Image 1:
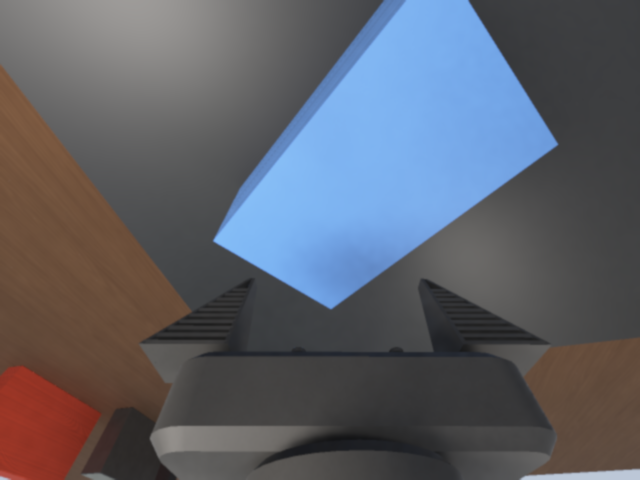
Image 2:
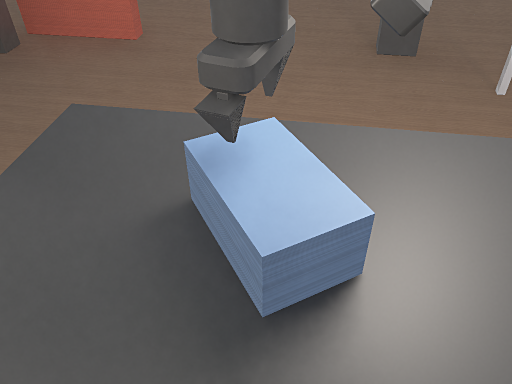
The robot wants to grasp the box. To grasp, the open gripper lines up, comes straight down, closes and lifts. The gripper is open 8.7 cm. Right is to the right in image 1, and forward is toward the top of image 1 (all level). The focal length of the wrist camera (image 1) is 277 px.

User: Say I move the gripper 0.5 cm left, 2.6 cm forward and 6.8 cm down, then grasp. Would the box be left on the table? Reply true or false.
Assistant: true
